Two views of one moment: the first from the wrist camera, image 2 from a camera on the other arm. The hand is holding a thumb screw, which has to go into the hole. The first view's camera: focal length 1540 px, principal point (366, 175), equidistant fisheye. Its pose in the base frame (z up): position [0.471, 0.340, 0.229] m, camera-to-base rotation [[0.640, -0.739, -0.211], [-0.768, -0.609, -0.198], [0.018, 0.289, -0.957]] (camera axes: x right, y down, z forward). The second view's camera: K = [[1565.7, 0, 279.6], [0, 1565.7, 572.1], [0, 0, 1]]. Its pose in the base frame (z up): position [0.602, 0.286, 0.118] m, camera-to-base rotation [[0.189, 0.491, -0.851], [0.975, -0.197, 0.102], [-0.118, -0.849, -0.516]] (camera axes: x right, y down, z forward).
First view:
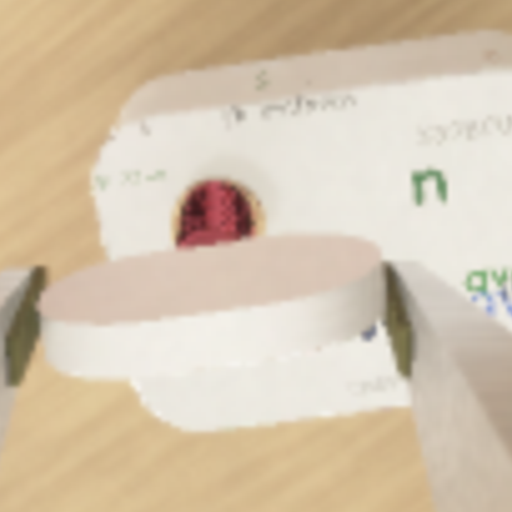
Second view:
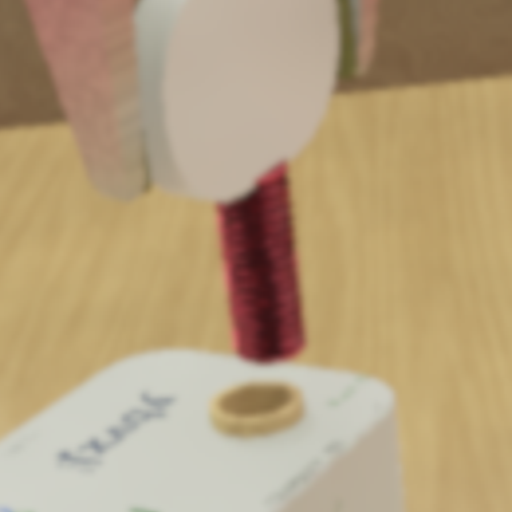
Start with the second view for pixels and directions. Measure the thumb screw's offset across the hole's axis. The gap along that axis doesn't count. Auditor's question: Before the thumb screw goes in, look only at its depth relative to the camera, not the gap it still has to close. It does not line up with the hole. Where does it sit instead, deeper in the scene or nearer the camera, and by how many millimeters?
Nearer the camera, 3.8 mm
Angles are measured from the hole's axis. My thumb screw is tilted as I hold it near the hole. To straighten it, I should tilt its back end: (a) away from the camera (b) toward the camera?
a
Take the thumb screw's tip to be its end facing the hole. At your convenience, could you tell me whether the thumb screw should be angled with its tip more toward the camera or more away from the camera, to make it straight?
Toward
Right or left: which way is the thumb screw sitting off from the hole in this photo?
right
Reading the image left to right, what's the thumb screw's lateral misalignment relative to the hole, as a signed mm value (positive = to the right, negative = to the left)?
+3.0 mm
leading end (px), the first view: (216, 216)
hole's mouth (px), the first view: (217, 228)
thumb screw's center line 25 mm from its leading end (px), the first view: (213, 269)
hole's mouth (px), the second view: (255, 399)
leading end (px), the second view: (270, 348)
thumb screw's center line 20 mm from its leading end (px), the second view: (253, 207)
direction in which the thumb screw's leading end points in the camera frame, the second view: [0.10, 0.80, 0.59]
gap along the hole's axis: 0.0088 m
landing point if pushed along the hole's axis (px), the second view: (278, 408)
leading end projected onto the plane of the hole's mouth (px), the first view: (221, 196)
